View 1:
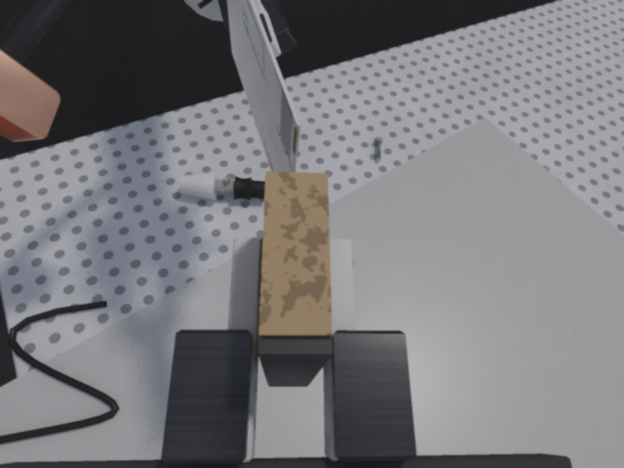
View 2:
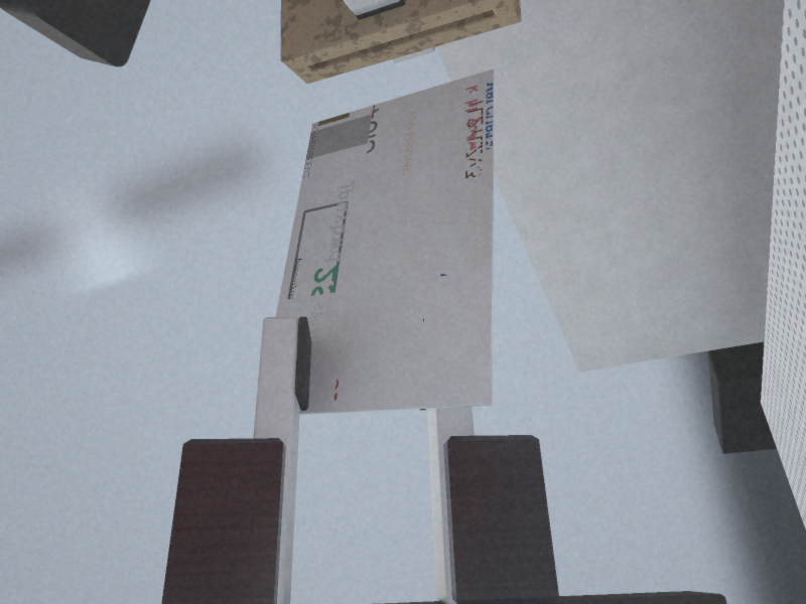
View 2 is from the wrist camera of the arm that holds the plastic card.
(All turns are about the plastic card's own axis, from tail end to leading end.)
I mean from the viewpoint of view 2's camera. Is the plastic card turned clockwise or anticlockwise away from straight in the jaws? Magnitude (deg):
30° anticlockwise
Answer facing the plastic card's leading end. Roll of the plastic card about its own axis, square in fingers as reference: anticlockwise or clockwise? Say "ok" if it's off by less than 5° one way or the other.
Clockwise
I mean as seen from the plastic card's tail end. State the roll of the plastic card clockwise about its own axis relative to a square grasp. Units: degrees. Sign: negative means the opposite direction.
-30
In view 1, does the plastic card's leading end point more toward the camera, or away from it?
Toward
